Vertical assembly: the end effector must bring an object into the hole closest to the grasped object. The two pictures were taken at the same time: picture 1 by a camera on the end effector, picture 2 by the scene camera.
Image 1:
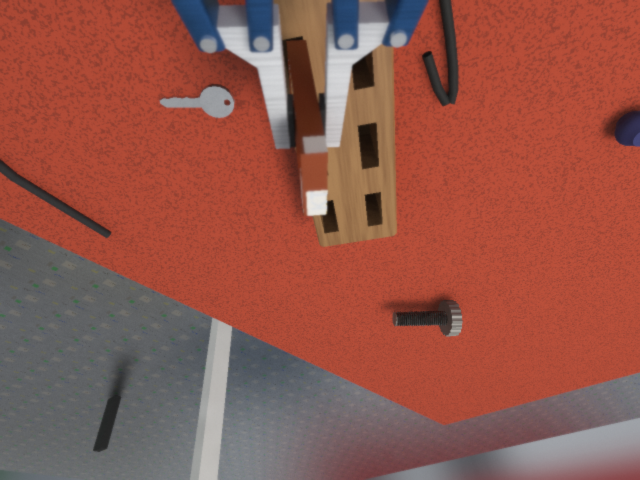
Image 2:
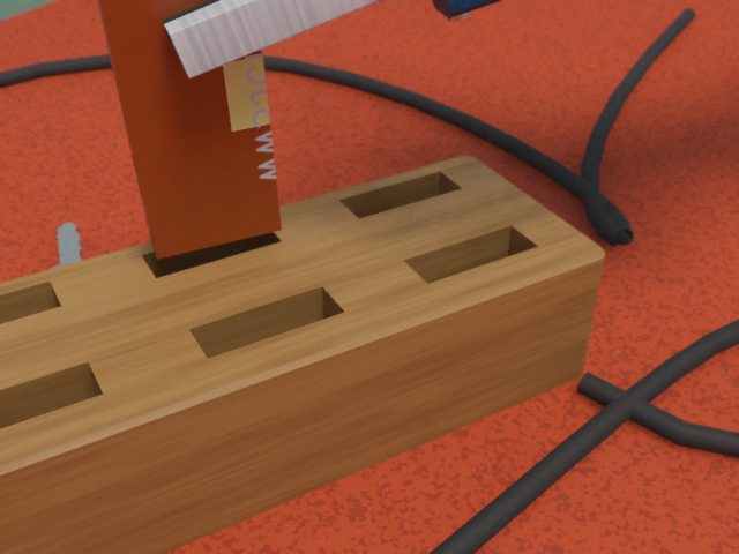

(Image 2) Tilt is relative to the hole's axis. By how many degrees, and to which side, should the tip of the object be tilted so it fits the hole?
2° to the left
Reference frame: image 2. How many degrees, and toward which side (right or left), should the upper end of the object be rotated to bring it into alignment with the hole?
2° to the right
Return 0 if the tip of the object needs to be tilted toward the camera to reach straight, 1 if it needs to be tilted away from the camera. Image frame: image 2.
0
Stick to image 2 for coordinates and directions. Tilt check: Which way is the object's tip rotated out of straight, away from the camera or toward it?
The tip is rotated 3° away from the camera.
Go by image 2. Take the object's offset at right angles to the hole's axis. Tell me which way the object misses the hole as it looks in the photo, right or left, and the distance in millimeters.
Right, 1.2 millimeters
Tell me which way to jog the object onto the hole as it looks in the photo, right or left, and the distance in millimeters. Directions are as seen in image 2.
Left, 1.2 millimeters
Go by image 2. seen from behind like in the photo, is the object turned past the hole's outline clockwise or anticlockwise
clockwise
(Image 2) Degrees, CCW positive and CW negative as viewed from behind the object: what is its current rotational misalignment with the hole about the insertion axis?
-9°
